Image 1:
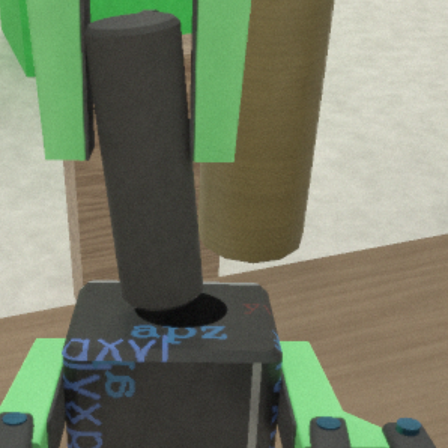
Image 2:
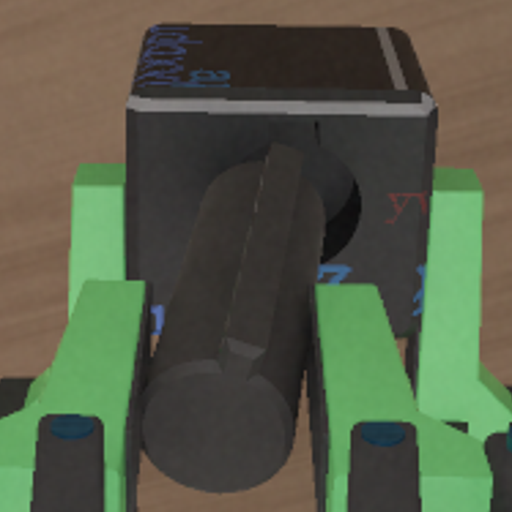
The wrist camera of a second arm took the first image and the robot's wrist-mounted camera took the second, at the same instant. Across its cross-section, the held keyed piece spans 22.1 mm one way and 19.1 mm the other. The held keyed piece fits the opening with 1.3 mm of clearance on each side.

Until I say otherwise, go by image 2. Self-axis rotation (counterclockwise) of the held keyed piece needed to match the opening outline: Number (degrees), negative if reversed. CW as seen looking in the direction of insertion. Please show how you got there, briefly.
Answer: Across its leading end, its midline runs from (210, 198) to (315, 233)
Matched to the opening, that would run from (208, 212) to (318, 219)
So it's rolled about 16° clockwise
Final answer: +16

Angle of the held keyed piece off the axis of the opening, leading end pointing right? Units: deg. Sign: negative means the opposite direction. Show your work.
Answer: Leading end at (263, 215)
50 mm back along its center line: (222, 391)
If it were straight, that would be at (268, 367)
The difference has a component of 46.8 px left
At about 8.19 px/mm, that's 46.8 / 8.19 = 5.7 mm
Its back end leans asin(5.7 / 50) = 7° that way, so its leading end points right
Final answer: +7

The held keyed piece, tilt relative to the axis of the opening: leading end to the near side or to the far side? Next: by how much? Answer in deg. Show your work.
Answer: If it were straight, the held keyed piece would be seen about 22° from end-on
It's seen about 26° from end-on
Its back end leans 26 - 22 = 4° to the far side, so its leading end points to the near side
Final answer: near side, 4 degrees
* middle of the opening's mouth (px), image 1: (181, 308)
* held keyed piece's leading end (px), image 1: (162, 293)
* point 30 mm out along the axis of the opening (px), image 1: (183, 181)
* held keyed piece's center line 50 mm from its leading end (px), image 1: (136, 70)
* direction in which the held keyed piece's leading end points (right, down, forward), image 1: [0.10, 0.84, 0.53]
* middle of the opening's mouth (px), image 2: (290, 207)
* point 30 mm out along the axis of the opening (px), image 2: (297, 287)
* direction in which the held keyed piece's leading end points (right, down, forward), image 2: [0.13, -0.49, 0.86]
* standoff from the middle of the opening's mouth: 3.7 mm
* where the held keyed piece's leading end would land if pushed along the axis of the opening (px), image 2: (262, 207)
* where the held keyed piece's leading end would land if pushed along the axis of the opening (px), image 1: (162, 307)
